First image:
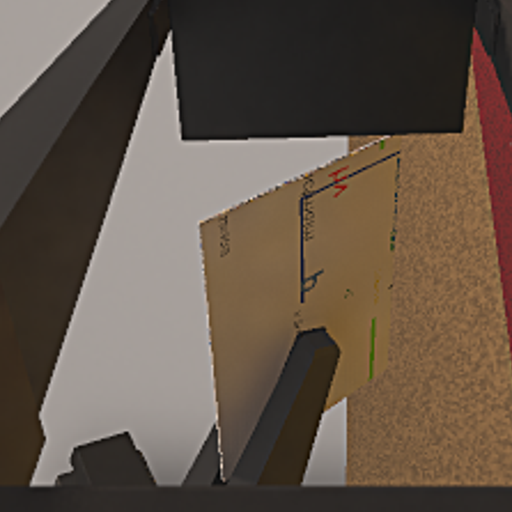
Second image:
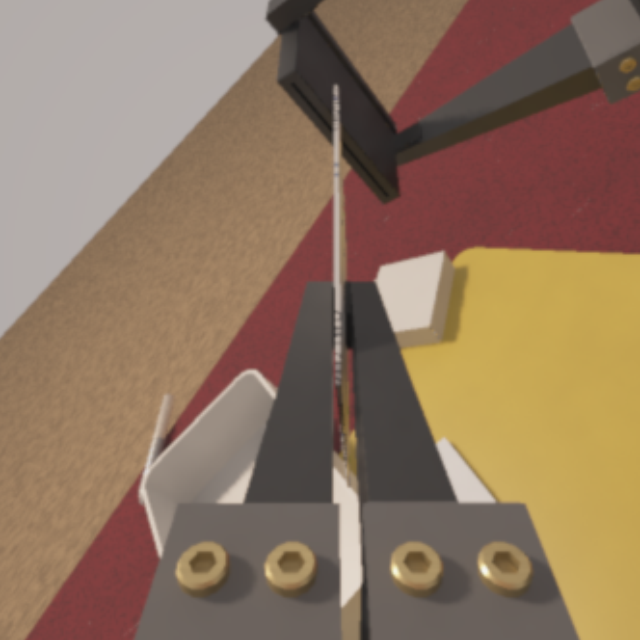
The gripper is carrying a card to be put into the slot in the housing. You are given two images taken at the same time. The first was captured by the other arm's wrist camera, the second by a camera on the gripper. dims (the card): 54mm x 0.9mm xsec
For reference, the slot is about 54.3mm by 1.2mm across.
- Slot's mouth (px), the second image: [344, 145]
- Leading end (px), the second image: [340, 163]
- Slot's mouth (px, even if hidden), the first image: [322, 128]
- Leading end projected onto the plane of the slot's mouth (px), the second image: [340, 139]
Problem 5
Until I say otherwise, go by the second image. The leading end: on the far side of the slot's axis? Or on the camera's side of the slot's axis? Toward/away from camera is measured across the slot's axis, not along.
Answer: Camera's side
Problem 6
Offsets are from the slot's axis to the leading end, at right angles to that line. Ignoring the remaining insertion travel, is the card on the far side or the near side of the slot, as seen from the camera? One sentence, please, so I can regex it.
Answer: It is on the near side.
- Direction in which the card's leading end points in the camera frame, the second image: [0.00, -0.78, 0.63]
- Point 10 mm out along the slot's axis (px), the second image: [345, 166]
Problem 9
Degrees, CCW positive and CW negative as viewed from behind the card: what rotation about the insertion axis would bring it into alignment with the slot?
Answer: 31.6°
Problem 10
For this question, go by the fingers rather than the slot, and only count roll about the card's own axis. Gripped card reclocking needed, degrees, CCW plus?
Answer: -2.9°
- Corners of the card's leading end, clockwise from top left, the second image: [334, 88], [337, 88], [345, 222], [342, 222]
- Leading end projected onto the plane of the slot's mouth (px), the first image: [309, 128]
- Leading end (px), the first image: [309, 172]
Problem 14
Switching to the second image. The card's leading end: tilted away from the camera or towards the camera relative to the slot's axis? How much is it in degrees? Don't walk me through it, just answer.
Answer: 0.0°
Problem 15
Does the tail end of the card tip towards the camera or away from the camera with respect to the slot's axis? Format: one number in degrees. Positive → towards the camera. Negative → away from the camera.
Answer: 0.0
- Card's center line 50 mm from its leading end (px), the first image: [310, 328]
